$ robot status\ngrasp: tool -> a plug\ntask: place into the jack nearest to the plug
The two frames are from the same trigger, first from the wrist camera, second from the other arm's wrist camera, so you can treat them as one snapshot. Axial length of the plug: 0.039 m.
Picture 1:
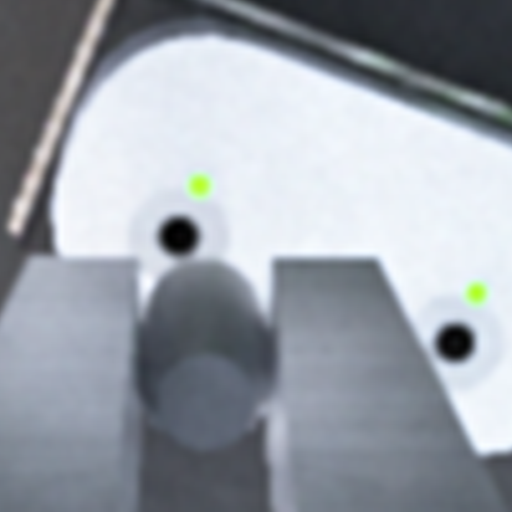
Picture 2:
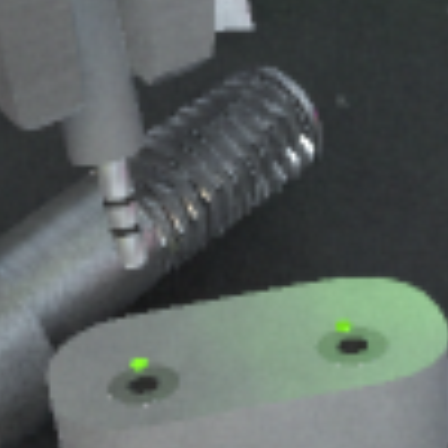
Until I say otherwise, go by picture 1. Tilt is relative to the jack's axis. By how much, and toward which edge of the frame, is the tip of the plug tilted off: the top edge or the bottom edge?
3° toward the bottom edge

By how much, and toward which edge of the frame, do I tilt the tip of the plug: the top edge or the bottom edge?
3° toward the top edge

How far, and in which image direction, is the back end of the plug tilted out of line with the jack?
3° to the left

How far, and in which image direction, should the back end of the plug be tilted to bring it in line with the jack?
3° to the right

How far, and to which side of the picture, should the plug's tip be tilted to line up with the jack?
3° to the left

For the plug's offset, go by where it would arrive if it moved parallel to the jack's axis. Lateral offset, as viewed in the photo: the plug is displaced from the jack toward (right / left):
Right

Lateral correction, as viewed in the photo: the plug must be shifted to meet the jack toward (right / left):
Left
